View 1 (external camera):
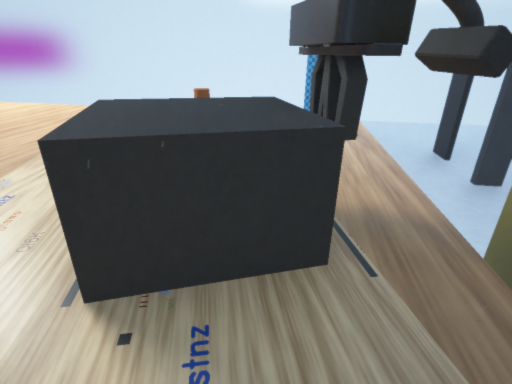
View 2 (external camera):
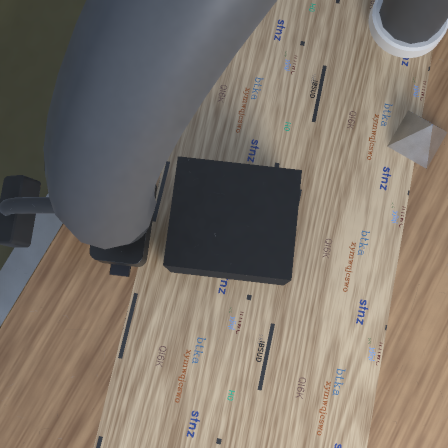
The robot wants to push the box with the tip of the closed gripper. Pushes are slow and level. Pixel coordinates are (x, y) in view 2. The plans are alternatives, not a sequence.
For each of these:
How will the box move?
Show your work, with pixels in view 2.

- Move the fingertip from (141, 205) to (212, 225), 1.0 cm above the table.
Center of mass: (233, 223)
Looking along the push, its line passes 0.3 cm right of the center of mass.
That leaves almost no lever to turn it.
Answer: It slides along with almost no turn.

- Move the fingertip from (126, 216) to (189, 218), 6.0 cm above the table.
Center of mass: (233, 223)
The line of the push goes through the center of mass.
That leaves almost no lever to turn it.
Answer: It slides along with almost no turn.

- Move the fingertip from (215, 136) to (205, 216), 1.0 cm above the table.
Center of mass: (233, 223)
Looking along the push, its line passes 3.2 cm right of the center of mass.
Pushing on the right turns it counterclockwise.
Answer: It slides, and turns counterclockwise by about 30° (seen from above).

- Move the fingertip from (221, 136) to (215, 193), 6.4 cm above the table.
Center of mass: (233, 223)
Looking along the push, its line passes 2.1 cm right of the center of mass.
Pushing on the right turns it counterclockwise.
Answer: It slides, and turns counterclockwise by about 10° (seen from above).
